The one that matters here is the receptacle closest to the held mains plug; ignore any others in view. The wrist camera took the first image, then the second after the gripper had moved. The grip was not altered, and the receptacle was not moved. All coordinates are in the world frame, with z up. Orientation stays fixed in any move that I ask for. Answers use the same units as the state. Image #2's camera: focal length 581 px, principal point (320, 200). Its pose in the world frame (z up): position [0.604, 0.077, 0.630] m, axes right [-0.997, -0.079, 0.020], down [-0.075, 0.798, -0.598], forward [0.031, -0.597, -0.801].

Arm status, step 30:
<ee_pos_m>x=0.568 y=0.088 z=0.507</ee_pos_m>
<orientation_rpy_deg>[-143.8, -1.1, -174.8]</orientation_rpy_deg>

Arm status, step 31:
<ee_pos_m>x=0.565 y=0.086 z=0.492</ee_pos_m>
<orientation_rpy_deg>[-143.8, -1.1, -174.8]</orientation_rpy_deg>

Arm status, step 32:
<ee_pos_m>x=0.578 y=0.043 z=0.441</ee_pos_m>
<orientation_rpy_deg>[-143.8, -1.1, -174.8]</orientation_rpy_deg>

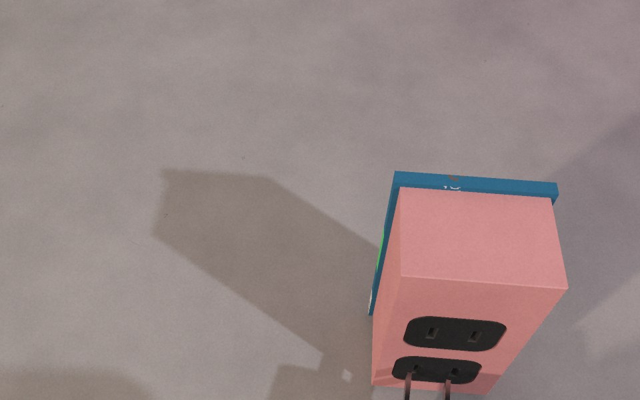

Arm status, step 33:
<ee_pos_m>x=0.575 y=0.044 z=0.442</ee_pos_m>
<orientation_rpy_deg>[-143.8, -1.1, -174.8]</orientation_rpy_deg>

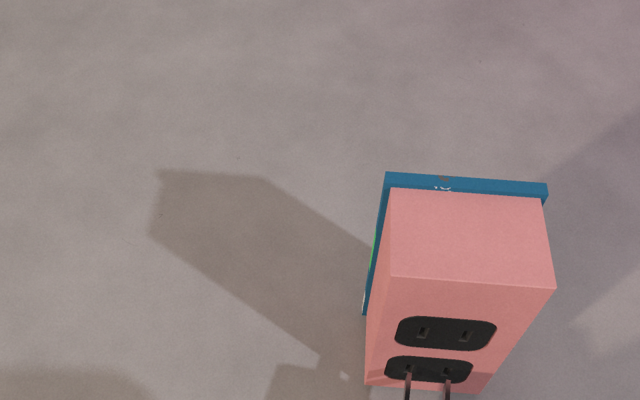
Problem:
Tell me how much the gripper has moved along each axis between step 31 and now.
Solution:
x=0.010 y=-0.042 z=-0.050
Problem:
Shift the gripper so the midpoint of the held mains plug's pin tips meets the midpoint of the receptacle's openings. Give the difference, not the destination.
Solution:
x=0.000 y=-0.004 z=-0.002
